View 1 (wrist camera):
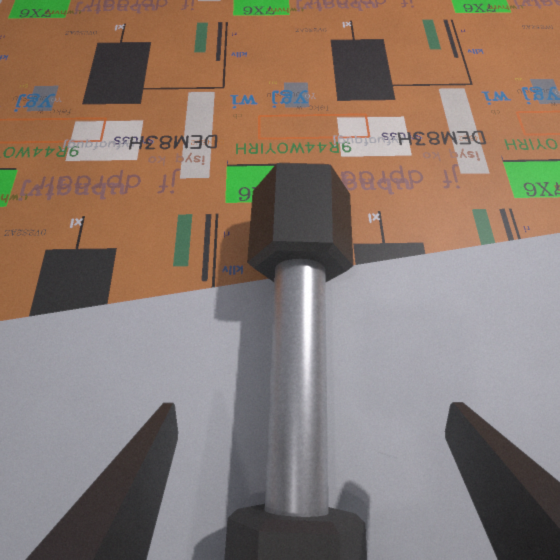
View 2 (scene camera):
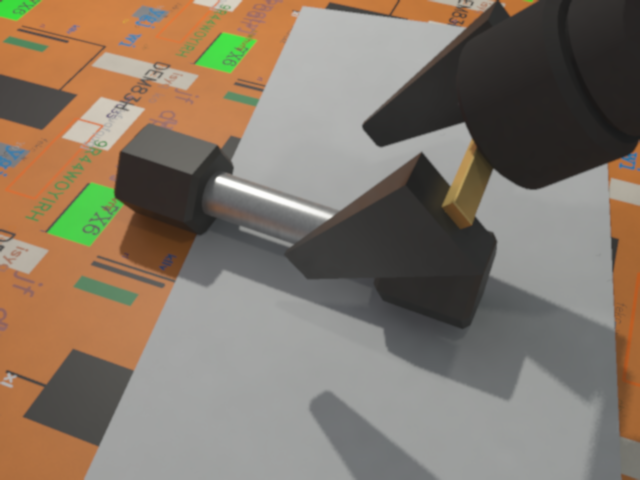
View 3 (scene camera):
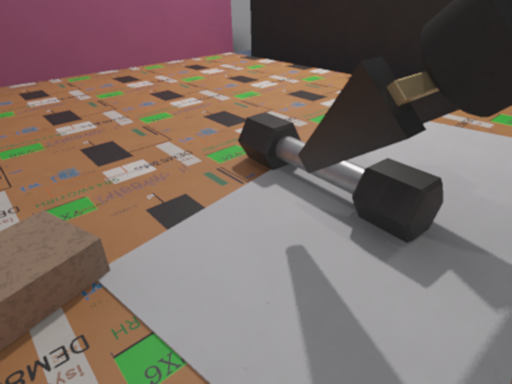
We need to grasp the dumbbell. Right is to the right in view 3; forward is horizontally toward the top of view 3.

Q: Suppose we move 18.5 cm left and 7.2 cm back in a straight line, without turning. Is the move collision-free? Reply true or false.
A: true
